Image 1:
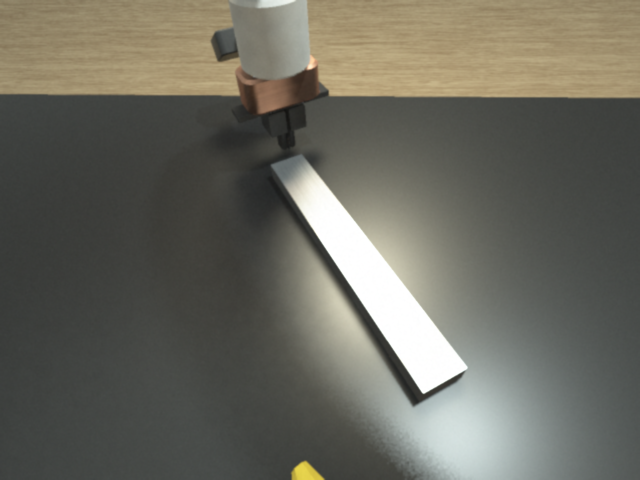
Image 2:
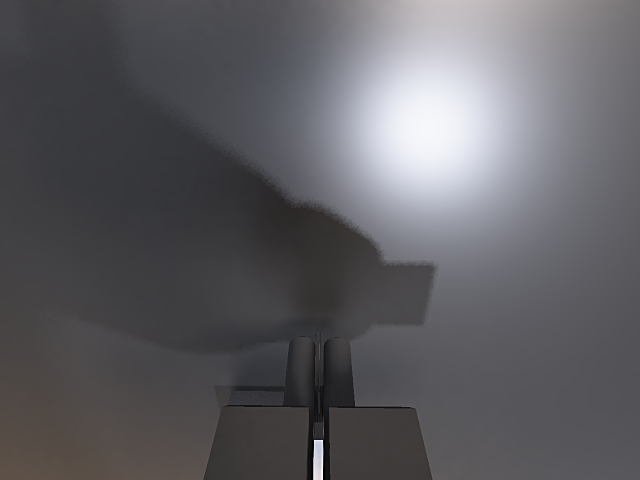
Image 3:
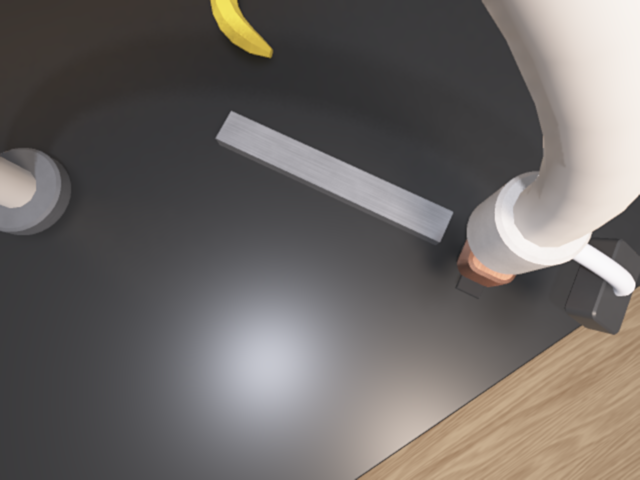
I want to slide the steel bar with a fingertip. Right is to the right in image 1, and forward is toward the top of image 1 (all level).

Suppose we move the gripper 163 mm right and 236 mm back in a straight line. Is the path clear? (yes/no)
no
